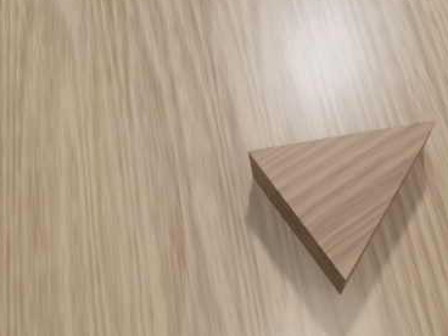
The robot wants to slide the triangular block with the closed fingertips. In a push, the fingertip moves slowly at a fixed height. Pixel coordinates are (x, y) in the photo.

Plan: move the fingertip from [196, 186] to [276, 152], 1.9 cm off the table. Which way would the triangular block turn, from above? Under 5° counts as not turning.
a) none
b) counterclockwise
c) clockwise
c
